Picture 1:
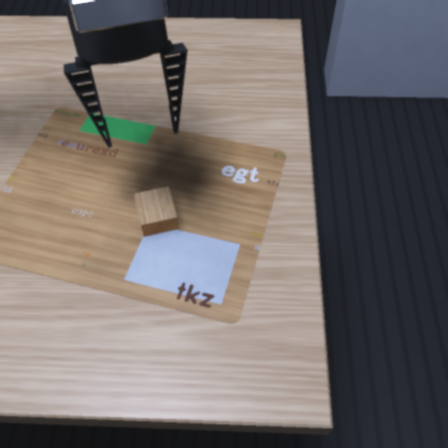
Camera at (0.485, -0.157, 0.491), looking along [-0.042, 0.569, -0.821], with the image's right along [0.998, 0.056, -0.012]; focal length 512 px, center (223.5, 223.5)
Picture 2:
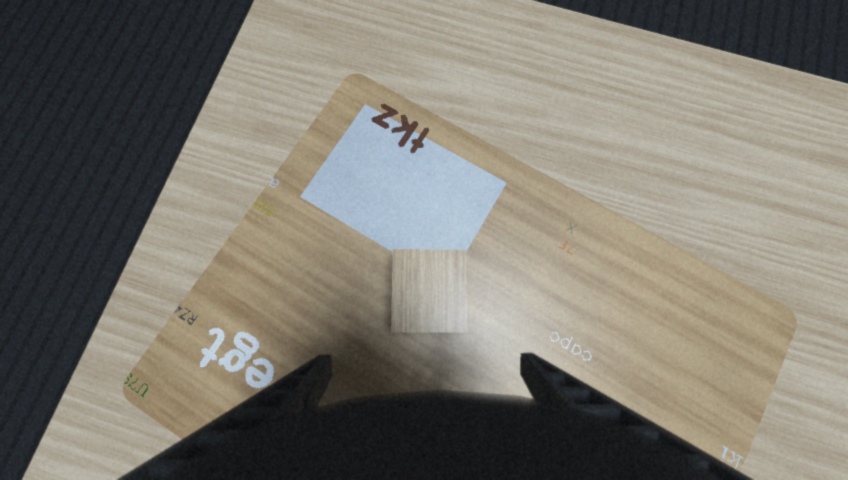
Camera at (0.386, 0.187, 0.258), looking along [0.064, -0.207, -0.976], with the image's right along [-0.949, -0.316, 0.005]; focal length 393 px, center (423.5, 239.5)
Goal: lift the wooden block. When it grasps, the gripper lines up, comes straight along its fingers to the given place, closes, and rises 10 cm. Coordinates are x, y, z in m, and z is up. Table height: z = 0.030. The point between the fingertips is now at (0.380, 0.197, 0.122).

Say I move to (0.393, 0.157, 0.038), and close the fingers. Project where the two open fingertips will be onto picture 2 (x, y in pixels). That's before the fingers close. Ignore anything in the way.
(370, 271) and (481, 270)

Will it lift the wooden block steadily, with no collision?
Yes.

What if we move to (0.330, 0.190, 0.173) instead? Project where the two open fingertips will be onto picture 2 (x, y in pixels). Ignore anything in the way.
(526, 438) and (836, 435)

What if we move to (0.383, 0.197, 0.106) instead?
(335, 356) and (503, 354)

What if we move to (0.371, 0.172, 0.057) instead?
(397, 309) and (520, 308)

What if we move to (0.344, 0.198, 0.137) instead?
(437, 415) and (653, 413)

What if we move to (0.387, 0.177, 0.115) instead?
(340, 302) and (513, 300)

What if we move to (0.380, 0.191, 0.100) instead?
(350, 344) and (510, 343)

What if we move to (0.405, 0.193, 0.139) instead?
(245, 329) and (456, 327)

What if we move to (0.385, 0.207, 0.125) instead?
(306, 392) and (501, 390)
